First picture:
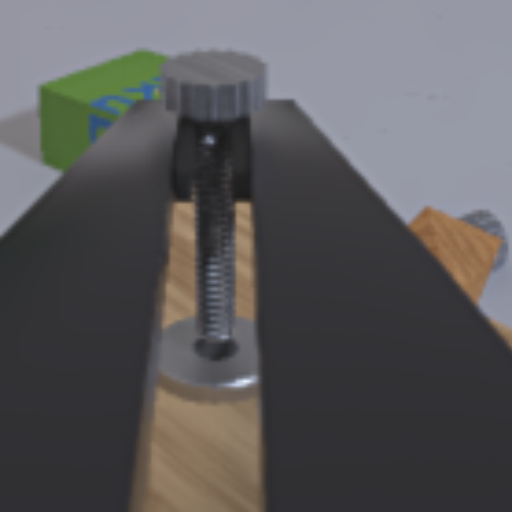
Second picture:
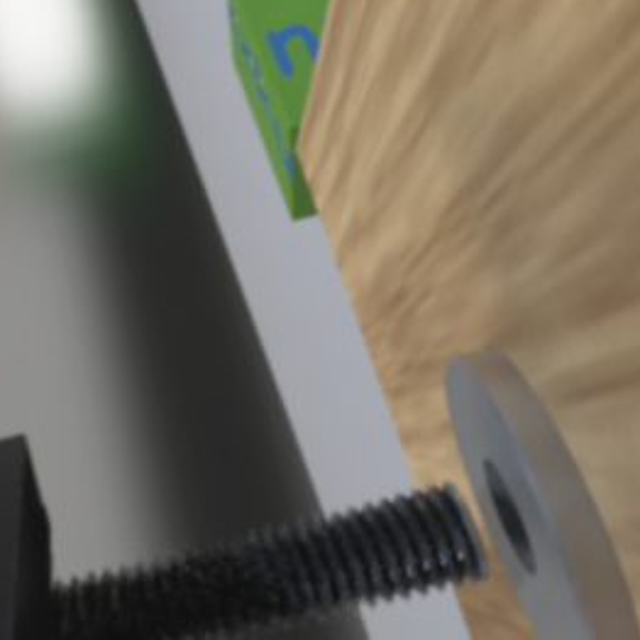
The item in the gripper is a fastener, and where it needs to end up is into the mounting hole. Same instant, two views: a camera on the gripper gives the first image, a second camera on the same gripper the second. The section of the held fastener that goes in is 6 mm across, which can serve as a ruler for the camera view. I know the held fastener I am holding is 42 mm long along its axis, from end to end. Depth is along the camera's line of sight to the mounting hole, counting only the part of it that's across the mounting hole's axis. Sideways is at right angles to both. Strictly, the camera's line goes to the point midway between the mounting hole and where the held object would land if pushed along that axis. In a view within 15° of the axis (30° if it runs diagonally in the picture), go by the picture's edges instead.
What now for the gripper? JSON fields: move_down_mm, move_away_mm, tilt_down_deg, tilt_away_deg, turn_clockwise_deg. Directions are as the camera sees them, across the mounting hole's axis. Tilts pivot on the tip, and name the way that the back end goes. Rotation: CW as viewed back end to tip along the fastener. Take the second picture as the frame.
{"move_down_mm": -0.2, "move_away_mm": 0.1, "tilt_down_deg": 0, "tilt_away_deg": 0, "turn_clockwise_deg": 0}
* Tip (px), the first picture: [215, 331]
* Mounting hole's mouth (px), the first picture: [215, 347]
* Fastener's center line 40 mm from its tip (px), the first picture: [213, 82]
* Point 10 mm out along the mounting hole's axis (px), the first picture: [215, 291]
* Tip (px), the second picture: [469, 528]
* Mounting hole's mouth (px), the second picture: [508, 515]
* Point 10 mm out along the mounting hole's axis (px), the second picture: [375, 549]
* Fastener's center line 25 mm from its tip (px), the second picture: [135, 612]
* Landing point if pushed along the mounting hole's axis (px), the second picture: [510, 518]
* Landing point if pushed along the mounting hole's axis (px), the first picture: [215, 348]
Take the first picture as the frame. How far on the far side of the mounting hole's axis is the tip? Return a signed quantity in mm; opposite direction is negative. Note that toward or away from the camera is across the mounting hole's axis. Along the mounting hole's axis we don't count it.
-0.2
